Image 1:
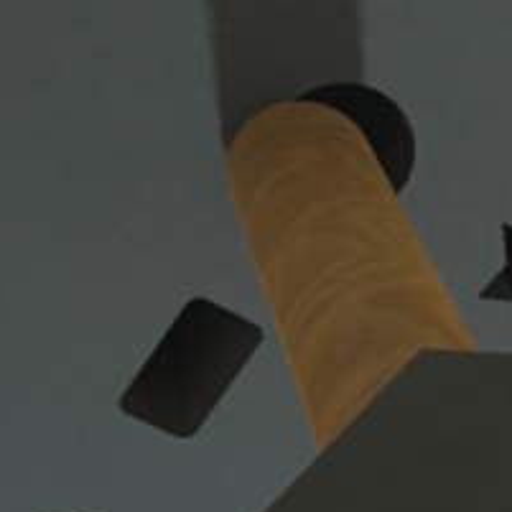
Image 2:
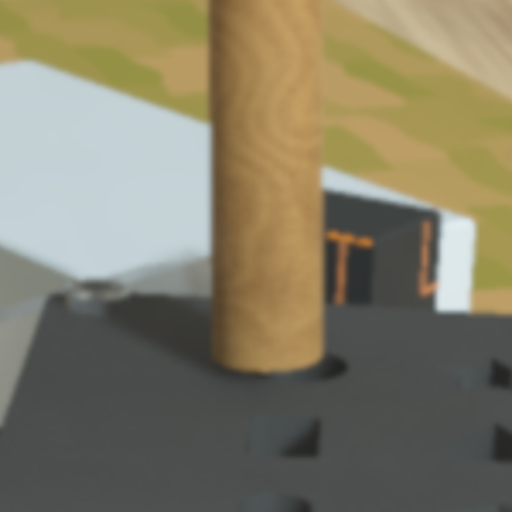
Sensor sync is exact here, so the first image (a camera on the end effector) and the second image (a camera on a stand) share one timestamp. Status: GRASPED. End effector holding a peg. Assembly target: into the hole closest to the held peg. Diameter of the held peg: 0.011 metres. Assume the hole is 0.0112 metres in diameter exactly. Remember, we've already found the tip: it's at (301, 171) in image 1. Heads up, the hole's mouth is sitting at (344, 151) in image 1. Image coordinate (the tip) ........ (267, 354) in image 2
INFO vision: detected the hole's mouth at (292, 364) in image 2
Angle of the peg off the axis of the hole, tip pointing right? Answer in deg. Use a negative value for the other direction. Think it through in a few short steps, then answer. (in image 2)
Tip at (267, 354)
30 mm back along its center line: (265, 57)
If it were straight, that would be at (281, 58)
The difference has a component of 16.7 px left
At about 10.37 px/mm, that's 16.7 / 10.37 = 1.6 mm
Its back end leans asin(1.6 / 30) = 3° that way, so its tip points right
So: 3
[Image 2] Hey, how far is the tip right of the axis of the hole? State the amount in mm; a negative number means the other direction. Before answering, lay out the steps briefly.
Tip at (267, 354), hole at (292, 364)
Gap along the axis ≈ 1.8 mm
Pushed straight in, it lands at (266, 371)
Its miss has a component of 26.2 px left
Scale that way ≈ 10.0 px/mm
Offset = 26.2 / 10.0 = 2.6 mm
So: -2.6
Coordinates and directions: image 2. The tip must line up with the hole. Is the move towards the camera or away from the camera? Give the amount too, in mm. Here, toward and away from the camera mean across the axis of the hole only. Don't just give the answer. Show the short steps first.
Image 2: tip at (267, 354), hole at (292, 364)
Image 1: tip at (301, 171), hole at (344, 151)
Let g be the gap along the axis, d the offset away from image 2's camera, and s the offset to the right in image 2
s ≈ -2.6 mm
In image 2 it looks 0.8 mm out along the axis: 0.95 g + 0.31 d = 0.8
In image 1 it looks -3.6 mm across the axis (right is positive): 0.87 d + 0.5 s = -3.6
Solving: g = 1.7 mm, d = -2.6 mm
So: away, 2.6 mm
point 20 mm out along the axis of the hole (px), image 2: (303, 170)
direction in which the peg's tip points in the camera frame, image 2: [0.01, 0.94, 0.35]
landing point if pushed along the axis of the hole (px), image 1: (297, 162)
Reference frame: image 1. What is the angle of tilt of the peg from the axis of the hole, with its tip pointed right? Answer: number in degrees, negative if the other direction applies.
1
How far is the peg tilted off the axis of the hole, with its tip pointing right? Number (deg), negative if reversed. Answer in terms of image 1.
1
